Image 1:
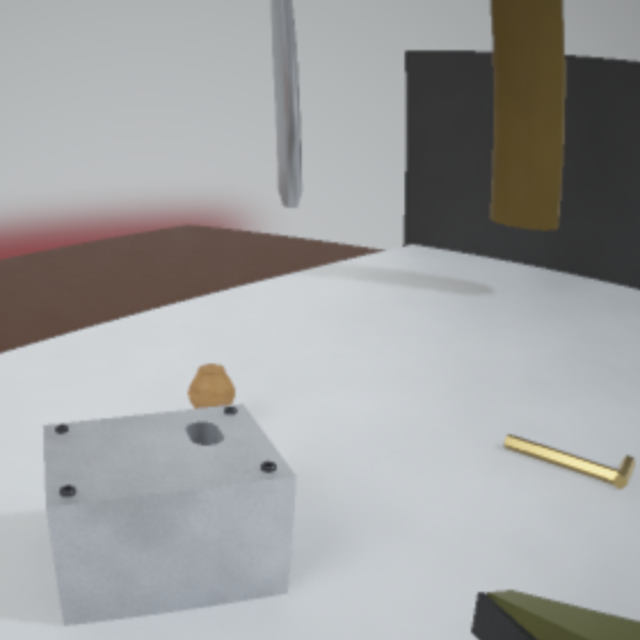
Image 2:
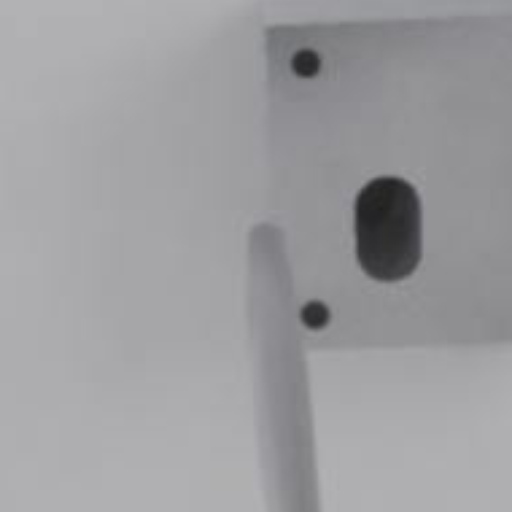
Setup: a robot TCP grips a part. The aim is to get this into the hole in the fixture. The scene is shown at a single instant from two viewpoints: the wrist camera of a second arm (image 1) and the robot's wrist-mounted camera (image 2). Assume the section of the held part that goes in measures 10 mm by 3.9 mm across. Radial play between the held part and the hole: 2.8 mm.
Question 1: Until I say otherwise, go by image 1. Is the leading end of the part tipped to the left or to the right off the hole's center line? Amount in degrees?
Right, 1°

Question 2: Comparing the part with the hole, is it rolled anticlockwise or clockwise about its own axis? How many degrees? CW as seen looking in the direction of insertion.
Clockwise, 3°

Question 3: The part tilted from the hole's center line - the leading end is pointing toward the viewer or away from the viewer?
Toward

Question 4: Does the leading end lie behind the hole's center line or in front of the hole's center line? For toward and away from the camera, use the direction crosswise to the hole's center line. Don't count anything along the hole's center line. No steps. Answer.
In front

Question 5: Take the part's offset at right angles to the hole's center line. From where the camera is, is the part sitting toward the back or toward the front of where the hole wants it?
front
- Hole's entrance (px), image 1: [204, 433]
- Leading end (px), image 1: [290, 207]
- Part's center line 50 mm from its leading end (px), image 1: [281, 0]
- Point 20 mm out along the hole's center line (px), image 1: [203, 365]
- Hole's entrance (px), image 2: [388, 229]
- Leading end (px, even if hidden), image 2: [263, 259]
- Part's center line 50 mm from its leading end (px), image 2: [290, 475]
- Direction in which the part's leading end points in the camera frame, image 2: [0.00, -0.21, 0.98]
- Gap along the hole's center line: 62.9 mm
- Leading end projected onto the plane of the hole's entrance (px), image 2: [250, 138]
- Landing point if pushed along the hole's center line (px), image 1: [285, 447]
